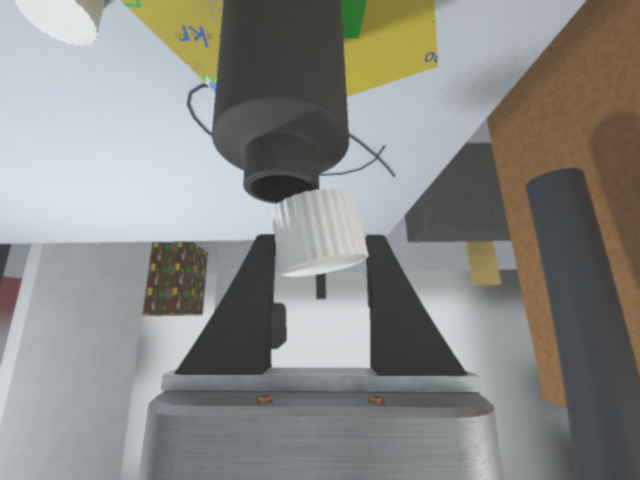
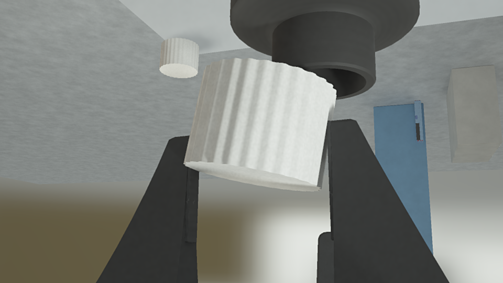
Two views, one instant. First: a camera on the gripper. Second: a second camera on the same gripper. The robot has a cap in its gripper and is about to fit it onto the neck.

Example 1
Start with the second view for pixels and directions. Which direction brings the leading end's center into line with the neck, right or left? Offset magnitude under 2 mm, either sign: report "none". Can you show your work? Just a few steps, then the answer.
Leading end at (269, 85), neck at (322, 84)
Gap along the axis ≈ 3.2 mm
Pushed straight on, it lands at (269, 74)
Its miss has a component of 53.0 px left
Scale that way ≈ 3.54 px/mm
Offset = 53.0 / 3.54 = 15.0 mm
Answer: right
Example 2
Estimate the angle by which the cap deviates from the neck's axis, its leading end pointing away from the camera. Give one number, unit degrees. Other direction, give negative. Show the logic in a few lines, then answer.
If it were straight, the cap would be seen about 69° from end-on
It's seen about 72° from end-on
Its rear end leans 72 - 69 = 3° away from the camera, so its leading end points towards the camera
Answer: -3
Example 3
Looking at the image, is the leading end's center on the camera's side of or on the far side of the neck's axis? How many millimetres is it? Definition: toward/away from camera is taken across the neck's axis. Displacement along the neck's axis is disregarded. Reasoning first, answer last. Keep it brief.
The second view: leading end at (269, 85), neck at (322, 84)
The first view: leading end at (313, 208), neck at (281, 190)
Let g be the gap along the axis, d the offset away from the second view's camera, and s the offset to the right in the second view
s ≈ -15.0 mm
In the second view it looks -0.3 mm out along the axis: 0.93 g + 0.35 d + 0.02 s = -0.3
In the first view it looks 7.4 mm out along the axis: 0.9 g - 0.43 d - 0.06 s = 7.4
Solving: g = 3.2 mm, d = -8.5 mm
Answer: camera's side, 8.5 mm
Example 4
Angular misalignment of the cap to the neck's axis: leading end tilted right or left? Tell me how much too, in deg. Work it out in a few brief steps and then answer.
Leading end at (269, 85)
20 mm back along its center line: (256, 156)
If it were straight, that would be at (268, 156)
The difference has a component of 12.2 px left
At about 3.76 px/mm, that's 12.2 / 3.76 = 3.2 mm
Its rear end leans asin(3.2 / 20) = 9° that way, so its leading end points right
Answer: right, 9°
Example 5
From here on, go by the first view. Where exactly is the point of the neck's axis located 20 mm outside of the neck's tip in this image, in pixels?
(281, 238)
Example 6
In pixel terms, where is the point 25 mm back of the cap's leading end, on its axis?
(324, 264)
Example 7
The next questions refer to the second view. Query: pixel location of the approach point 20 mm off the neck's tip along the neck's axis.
(323, 152)
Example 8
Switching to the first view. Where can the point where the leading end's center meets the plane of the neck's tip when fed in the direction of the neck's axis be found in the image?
(313, 201)
